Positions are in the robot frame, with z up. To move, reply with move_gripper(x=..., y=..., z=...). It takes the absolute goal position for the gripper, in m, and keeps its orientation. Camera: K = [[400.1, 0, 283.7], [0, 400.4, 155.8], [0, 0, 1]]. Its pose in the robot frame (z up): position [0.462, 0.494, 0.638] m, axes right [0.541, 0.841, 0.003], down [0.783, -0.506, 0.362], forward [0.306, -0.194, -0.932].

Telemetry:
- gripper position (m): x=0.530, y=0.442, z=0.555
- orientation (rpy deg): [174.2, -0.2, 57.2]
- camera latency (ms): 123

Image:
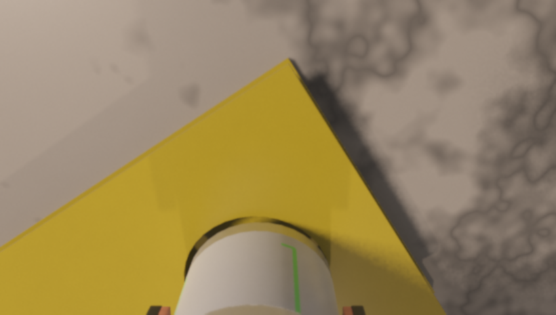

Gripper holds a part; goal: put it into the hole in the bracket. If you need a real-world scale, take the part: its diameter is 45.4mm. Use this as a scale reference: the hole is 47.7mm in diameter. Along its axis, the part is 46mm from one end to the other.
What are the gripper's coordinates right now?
x=0.530, y=0.442, z=0.555

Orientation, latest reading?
[174.2, -0.2, 57.2]

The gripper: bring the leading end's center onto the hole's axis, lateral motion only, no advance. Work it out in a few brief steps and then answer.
Now at x=0.530, y=0.442, z=0.555
Move by x=0.000, y=-0.002, z=0.000
x: 0.530 + 0.000 = 0.530
y: 0.442 - 0.002 = 0.440
z: 0.555 + 0.000 = 0.555
=> move_gripper(x=0.530, y=0.440, z=0.555)
